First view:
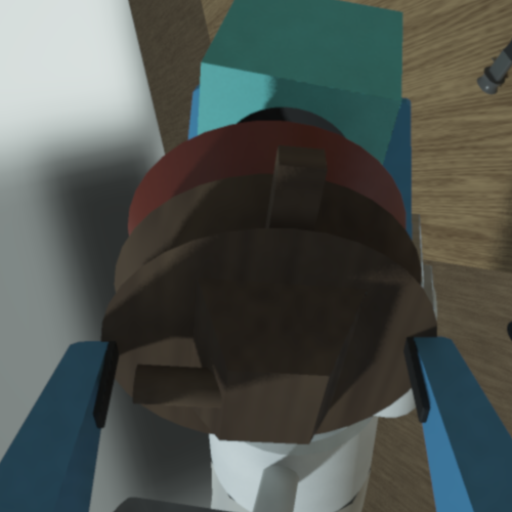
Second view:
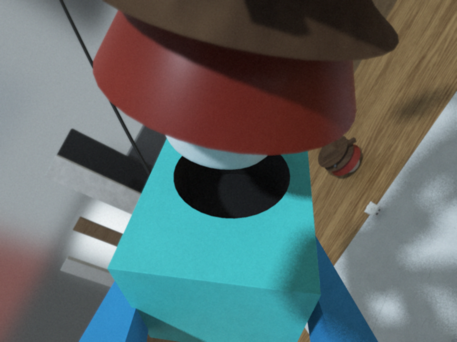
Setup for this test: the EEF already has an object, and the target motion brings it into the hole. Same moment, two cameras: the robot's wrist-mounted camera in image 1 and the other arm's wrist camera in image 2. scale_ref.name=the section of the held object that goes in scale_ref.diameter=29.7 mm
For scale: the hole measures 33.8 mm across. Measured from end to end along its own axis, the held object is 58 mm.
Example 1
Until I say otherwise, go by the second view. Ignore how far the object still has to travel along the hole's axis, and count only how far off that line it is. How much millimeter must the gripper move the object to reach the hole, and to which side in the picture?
3 mm to the right

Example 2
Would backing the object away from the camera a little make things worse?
Yes

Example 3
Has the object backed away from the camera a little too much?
Yes

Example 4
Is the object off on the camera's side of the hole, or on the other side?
the other side

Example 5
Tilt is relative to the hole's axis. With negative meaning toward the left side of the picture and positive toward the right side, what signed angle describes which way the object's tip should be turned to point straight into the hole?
+10.6°

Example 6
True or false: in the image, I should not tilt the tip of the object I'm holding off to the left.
True

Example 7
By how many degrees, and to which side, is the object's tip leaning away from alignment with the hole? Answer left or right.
10.6 degrees, left
